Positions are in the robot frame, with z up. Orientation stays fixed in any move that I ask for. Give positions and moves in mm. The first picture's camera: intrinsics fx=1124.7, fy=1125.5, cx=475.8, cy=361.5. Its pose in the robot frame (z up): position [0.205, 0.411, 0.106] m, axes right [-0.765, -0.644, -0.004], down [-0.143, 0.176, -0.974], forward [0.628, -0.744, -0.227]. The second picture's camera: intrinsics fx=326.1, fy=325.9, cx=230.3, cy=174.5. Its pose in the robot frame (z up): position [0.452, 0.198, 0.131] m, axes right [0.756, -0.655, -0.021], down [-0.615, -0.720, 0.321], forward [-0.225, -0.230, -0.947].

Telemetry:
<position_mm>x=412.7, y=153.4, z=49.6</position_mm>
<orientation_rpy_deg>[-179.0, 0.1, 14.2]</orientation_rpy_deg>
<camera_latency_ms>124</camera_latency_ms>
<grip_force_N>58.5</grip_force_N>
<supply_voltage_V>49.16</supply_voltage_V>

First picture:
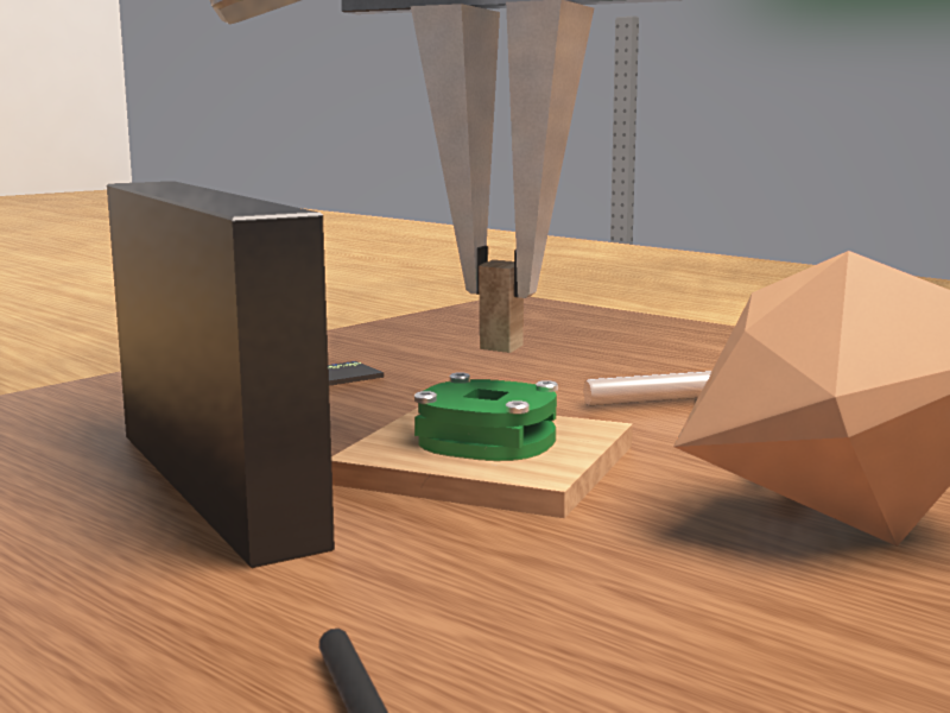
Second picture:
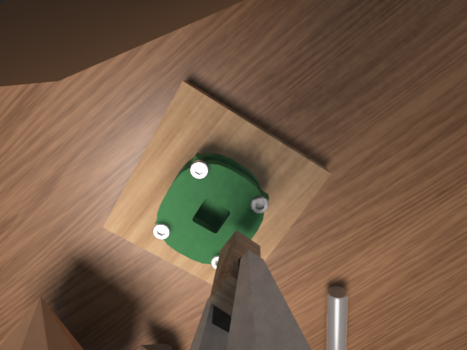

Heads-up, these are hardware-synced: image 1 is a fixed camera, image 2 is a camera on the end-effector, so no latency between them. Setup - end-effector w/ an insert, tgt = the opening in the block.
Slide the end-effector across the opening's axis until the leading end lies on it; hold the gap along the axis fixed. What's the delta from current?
x=-3.8, y=11.9, z=0.0
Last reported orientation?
[-179.0, 0.1, 14.2]
